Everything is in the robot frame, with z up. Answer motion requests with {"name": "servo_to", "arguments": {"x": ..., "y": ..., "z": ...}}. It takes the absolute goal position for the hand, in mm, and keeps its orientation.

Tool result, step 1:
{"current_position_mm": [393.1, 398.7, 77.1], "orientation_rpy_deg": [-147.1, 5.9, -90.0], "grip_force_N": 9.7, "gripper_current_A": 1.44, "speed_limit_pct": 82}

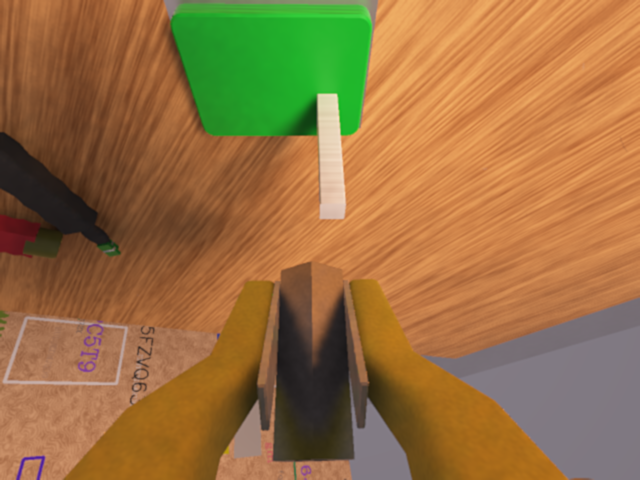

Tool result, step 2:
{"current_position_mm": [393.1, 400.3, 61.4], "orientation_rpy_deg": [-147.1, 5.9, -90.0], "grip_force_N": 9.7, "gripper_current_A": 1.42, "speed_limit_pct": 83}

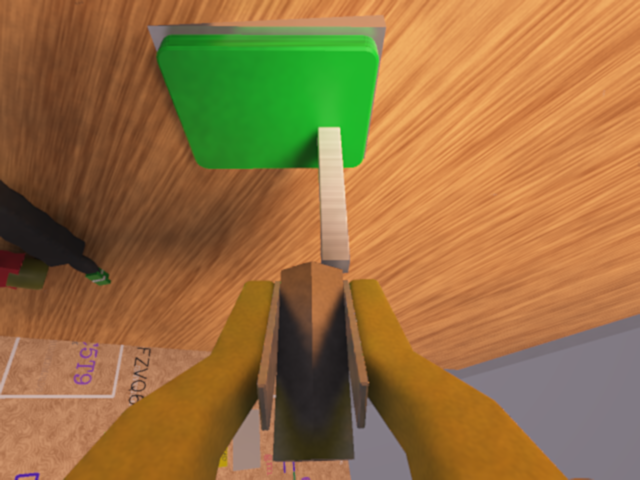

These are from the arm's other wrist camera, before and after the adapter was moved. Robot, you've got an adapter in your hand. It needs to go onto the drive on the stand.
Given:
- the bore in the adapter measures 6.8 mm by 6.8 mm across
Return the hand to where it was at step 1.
{"name": "servo_to", "arguments": {"x": 393.1, "y": 398.7, "z": 77.1}}
